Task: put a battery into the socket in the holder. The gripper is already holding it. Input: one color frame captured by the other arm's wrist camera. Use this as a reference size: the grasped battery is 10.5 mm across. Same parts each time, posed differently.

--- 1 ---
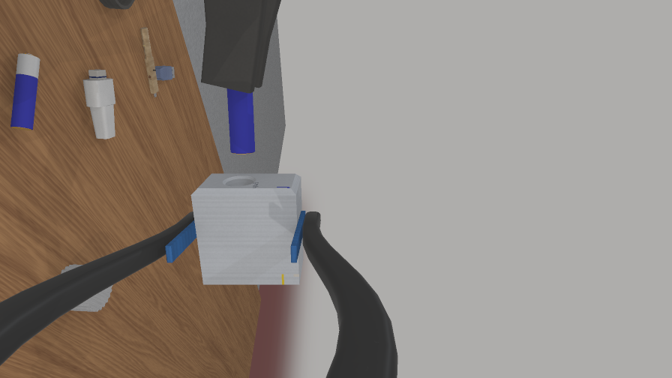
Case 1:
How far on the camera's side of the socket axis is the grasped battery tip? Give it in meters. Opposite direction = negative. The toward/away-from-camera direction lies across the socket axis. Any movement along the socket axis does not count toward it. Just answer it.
-0.009

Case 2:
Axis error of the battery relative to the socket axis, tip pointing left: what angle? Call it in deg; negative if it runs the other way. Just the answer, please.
2

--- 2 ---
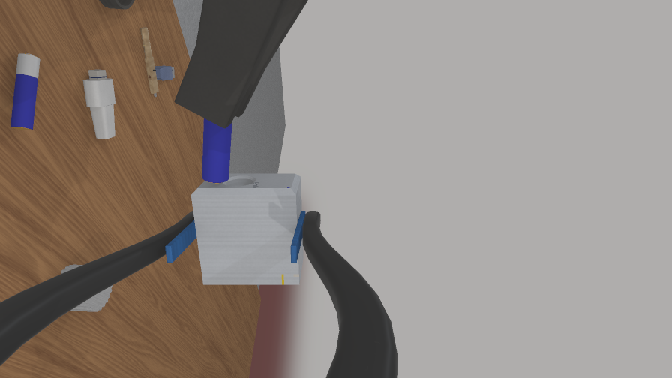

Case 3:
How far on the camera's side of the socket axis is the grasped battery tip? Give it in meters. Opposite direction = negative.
0.003

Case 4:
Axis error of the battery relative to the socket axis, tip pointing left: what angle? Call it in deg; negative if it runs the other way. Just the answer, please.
8

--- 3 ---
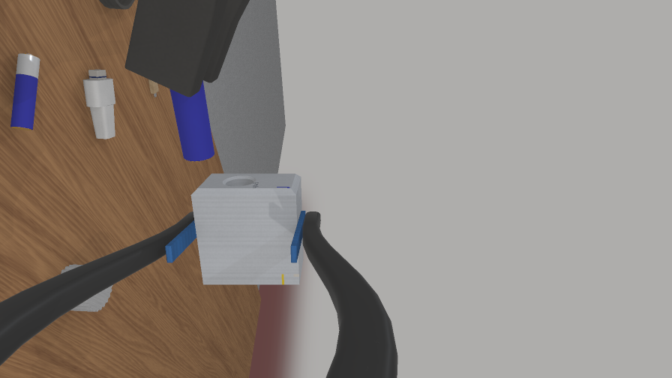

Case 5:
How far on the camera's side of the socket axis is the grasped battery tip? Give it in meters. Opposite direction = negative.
0.020

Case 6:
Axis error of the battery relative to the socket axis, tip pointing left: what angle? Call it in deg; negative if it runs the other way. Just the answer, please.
-2
